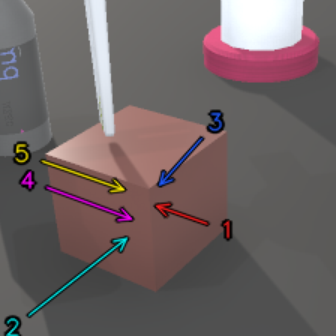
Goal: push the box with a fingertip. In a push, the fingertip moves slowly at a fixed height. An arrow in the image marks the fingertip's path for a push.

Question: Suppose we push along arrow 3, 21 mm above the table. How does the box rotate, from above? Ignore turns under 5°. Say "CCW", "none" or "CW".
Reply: none
